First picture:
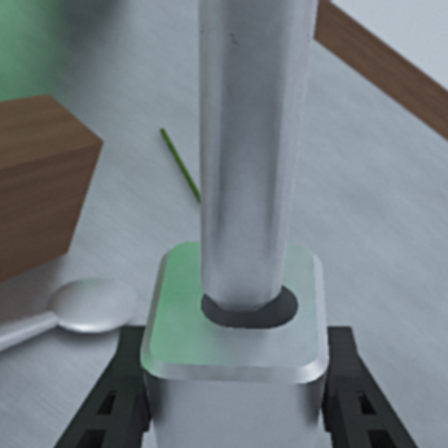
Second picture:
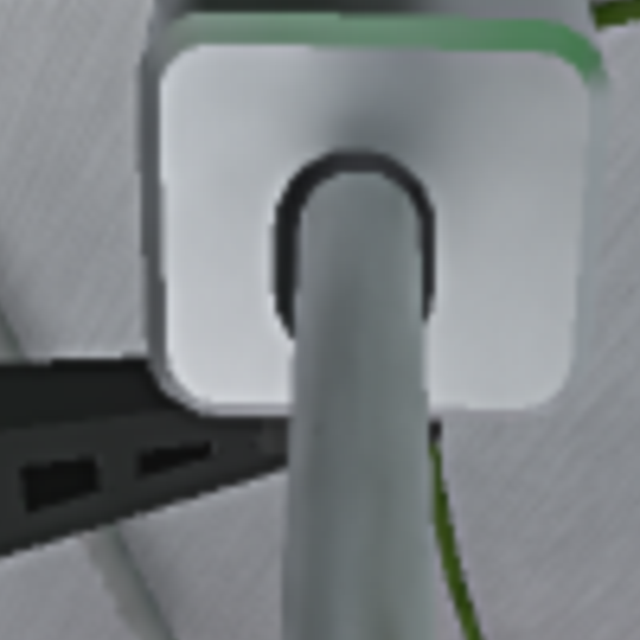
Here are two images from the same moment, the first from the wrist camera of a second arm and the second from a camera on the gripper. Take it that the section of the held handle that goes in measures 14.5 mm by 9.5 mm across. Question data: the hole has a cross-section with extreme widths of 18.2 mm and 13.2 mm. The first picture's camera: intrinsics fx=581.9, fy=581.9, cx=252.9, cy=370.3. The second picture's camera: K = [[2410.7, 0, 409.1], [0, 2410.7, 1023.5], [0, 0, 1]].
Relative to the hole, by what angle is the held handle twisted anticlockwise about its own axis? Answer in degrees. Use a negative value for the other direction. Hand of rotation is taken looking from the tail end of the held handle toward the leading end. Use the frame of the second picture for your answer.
1
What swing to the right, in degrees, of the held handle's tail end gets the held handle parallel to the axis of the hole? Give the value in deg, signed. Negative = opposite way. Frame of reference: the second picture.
0
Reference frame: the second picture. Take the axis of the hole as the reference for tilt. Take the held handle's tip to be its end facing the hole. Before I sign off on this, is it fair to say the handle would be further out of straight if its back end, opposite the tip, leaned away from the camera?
Yes
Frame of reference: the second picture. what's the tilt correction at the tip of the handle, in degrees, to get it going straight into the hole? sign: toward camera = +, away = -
-3°
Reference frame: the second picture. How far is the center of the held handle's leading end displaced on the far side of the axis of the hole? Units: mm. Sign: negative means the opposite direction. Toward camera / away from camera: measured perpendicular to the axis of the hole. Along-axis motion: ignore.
-1.8
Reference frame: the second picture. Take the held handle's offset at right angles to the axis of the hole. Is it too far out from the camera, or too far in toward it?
Too far in toward the camera, 1.8 mm.
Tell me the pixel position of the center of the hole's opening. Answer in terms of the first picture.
x=249, y=303
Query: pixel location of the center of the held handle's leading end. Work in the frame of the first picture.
x=239, y=300
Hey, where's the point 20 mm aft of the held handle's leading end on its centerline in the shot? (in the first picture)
x=245, y=206
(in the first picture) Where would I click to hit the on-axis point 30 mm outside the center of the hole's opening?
x=251, y=150
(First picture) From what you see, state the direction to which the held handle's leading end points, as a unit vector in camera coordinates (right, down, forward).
[-0.06, 0.65, 0.75]
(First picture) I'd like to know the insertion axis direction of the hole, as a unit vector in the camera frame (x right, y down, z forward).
[-0.02, 0.66, 0.75]
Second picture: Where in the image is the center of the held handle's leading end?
x=359, y=241
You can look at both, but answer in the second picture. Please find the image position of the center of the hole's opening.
x=354, y=261
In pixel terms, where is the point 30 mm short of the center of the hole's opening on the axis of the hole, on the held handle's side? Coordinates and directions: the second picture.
x=356, y=412
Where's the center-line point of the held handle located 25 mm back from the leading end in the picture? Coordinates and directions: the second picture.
x=359, y=377
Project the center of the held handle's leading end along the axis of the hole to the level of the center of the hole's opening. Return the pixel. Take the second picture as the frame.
x=359, y=240
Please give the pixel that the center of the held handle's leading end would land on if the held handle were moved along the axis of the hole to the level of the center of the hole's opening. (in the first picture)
x=239, y=301
